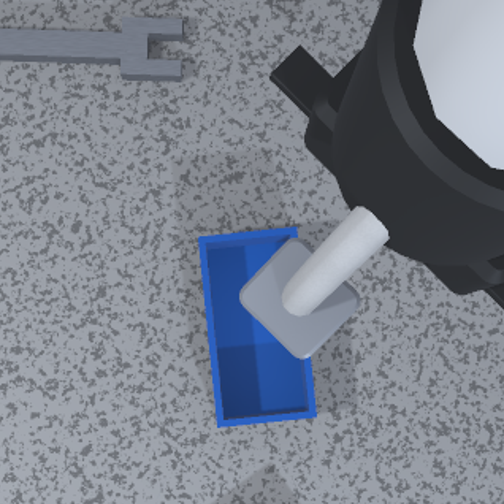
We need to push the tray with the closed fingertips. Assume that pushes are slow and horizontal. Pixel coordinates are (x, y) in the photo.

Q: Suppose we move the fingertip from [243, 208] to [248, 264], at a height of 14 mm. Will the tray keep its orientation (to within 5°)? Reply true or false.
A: true
